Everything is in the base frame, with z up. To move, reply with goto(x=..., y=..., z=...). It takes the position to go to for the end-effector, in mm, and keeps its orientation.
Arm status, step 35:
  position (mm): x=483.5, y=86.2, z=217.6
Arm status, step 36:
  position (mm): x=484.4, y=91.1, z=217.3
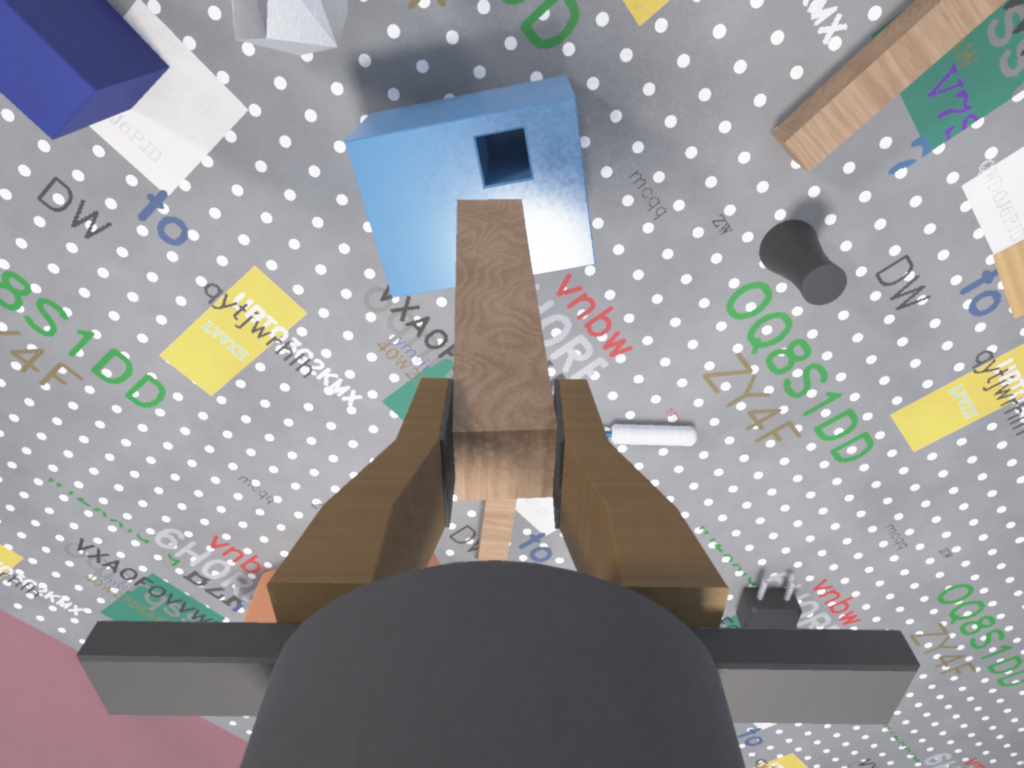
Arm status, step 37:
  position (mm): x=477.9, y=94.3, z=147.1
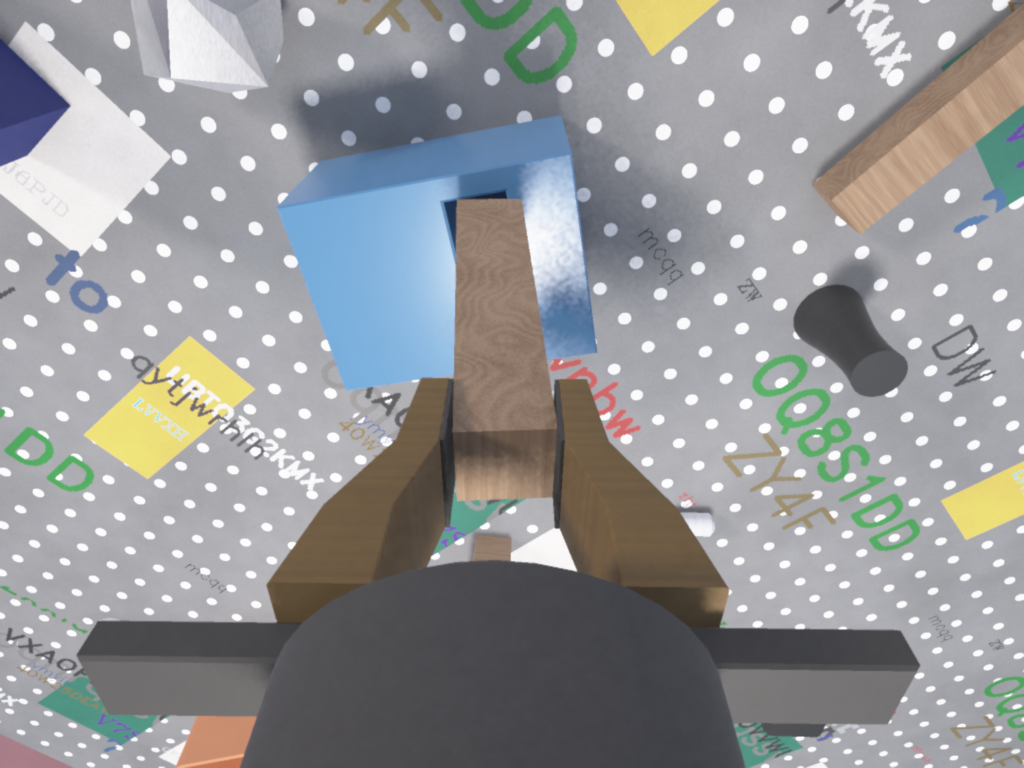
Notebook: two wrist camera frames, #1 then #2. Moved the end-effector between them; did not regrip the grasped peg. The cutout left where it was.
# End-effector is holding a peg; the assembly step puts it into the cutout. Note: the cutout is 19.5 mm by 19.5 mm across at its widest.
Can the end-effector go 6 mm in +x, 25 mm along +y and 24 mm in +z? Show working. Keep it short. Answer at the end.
Now at x=477.9, y=94.3, z=147.1
Move by x=6.0, y=25.0, z=24.0
x: 477.9 + 6.0 = 483.9
y: 94.3 + 25.0 = 119.3
z: 147.1 + 24.0 = 171.1
So: goto(x=483.9, y=119.3, z=171.1)
